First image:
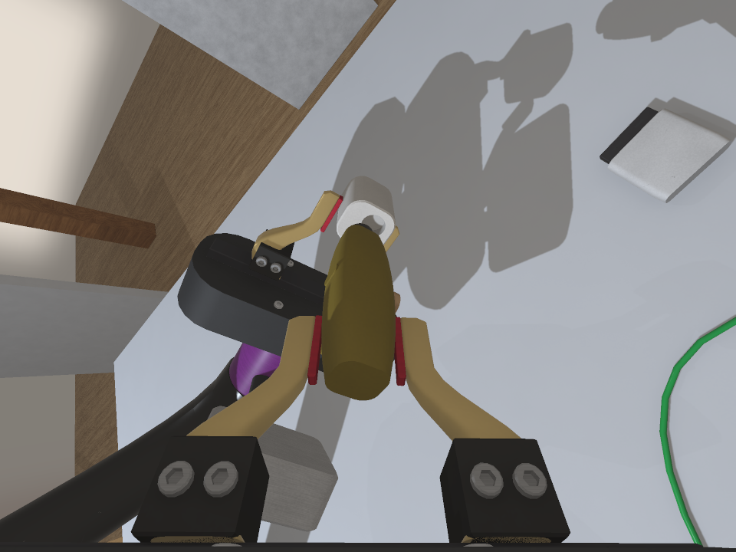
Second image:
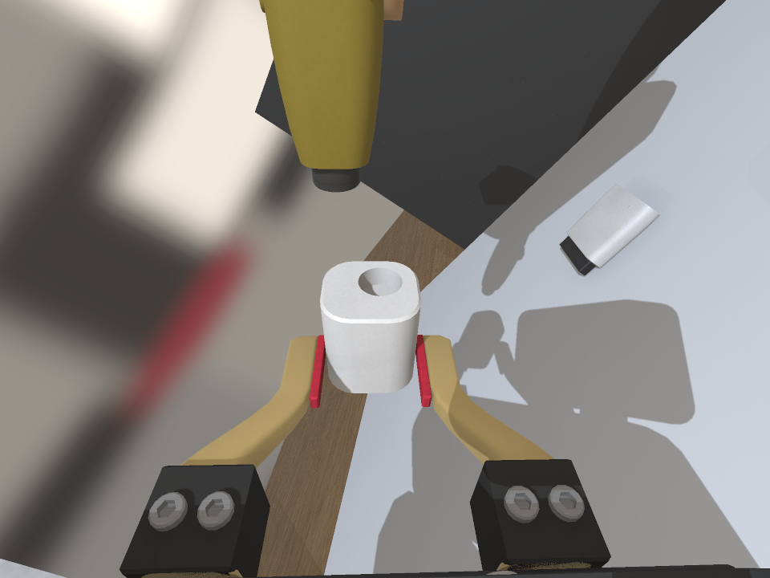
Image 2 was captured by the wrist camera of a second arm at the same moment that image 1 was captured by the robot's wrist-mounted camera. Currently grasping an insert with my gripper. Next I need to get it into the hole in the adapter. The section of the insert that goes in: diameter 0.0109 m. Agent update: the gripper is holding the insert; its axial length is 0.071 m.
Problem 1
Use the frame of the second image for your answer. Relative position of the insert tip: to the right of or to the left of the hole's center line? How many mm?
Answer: left, 10 mm

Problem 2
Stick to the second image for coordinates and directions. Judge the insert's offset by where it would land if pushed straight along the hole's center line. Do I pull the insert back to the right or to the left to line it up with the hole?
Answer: right

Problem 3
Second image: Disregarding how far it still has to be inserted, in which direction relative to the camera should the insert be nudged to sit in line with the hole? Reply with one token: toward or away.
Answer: toward
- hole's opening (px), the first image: x=373, y=225
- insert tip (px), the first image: x=360, y=234
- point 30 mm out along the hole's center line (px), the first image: x=374, y=262
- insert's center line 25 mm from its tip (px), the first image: x=359, y=271
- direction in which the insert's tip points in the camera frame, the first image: [-0.01, -0.60, 0.80]
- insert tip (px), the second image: x=337, y=181
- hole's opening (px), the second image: x=380, y=281
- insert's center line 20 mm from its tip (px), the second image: x=331, y=85
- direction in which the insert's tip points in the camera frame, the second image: [-0.02, 0.75, 0.66]
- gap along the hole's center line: 25 mm
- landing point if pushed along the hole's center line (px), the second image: x=342, y=268
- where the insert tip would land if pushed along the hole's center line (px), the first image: x=360, y=206

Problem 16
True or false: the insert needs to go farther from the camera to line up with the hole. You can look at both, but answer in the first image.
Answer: True

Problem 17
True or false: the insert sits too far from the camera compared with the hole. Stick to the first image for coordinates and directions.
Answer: False

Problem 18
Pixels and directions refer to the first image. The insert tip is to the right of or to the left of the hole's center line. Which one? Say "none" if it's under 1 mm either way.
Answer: left

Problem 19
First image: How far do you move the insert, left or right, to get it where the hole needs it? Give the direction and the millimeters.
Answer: 6 mm right
